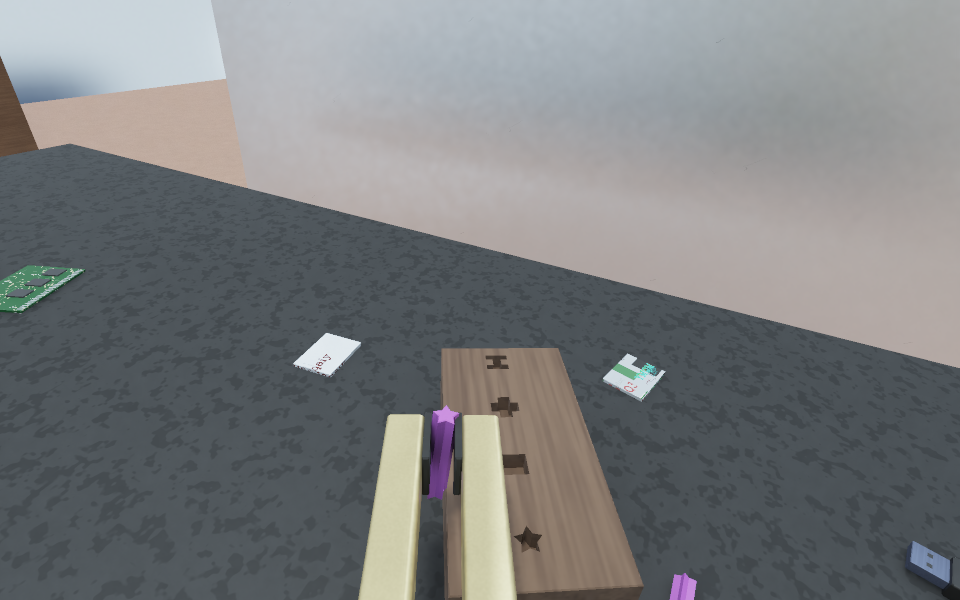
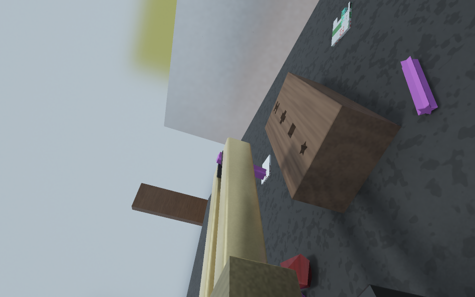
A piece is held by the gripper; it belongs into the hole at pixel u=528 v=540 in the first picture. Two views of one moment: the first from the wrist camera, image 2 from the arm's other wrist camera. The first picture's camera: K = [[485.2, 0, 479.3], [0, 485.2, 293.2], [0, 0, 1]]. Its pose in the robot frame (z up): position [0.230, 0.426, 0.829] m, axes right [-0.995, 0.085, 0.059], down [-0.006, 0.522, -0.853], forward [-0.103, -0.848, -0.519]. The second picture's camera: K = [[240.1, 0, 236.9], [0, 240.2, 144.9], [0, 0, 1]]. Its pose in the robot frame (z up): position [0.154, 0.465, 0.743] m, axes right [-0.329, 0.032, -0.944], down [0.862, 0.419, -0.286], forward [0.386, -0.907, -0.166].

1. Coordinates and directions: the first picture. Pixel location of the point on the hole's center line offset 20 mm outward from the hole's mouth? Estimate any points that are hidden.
(536, 500)
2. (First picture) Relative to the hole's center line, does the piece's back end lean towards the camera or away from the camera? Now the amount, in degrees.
Away, 1°
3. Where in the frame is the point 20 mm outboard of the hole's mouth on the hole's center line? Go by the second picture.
(272, 138)
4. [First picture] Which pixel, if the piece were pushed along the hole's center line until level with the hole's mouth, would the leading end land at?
(434, 513)
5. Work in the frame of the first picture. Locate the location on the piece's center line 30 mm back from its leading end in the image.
(444, 424)
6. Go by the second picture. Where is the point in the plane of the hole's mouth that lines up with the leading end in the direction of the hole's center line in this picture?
(279, 179)
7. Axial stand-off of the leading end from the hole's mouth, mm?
12 mm
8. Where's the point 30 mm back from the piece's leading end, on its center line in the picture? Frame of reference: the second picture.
(223, 159)
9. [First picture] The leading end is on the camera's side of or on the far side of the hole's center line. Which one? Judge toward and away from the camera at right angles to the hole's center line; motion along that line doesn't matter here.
Far side
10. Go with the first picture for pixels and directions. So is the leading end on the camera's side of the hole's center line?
No
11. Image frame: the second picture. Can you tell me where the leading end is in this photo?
(264, 174)
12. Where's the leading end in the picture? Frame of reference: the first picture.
(434, 491)
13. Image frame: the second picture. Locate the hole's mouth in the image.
(303, 148)
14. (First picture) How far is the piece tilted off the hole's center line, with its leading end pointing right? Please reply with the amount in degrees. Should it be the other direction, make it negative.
-5
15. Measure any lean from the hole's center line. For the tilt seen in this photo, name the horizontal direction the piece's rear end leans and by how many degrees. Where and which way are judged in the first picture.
Right, 5°
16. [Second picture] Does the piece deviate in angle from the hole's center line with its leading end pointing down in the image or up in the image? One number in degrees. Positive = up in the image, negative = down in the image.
-4
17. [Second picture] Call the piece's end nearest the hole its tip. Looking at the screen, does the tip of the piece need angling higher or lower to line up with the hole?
Higher
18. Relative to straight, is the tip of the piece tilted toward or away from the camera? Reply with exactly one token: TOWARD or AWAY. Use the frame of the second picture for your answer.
AWAY
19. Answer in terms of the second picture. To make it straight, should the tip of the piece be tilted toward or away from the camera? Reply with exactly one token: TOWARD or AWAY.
TOWARD
